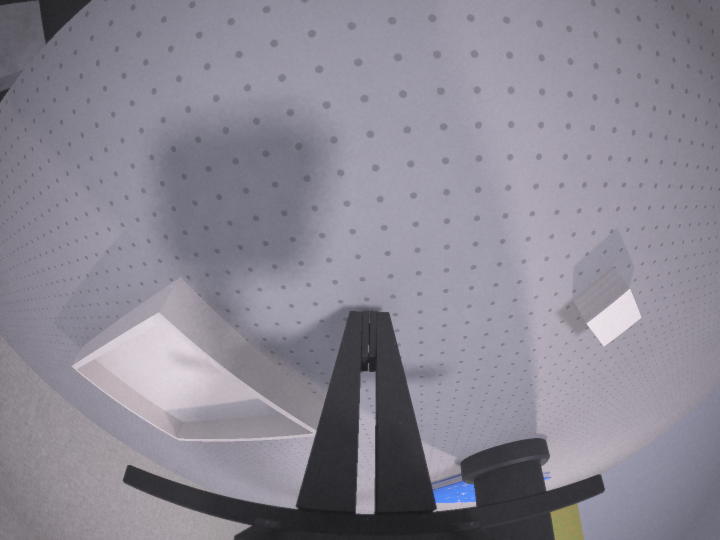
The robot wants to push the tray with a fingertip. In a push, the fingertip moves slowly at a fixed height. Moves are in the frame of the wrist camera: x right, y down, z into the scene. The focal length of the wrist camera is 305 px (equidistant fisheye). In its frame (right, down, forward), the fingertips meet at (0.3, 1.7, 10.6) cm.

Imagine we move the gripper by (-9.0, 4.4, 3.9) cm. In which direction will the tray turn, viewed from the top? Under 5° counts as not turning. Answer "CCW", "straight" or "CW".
straight

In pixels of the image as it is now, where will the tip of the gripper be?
(202, 381)

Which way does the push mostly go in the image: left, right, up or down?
left

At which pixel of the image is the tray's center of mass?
(178, 385)

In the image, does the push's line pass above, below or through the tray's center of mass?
Through it

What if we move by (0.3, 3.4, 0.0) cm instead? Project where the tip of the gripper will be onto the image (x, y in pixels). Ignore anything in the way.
(377, 407)

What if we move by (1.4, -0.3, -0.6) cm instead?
(411, 313)
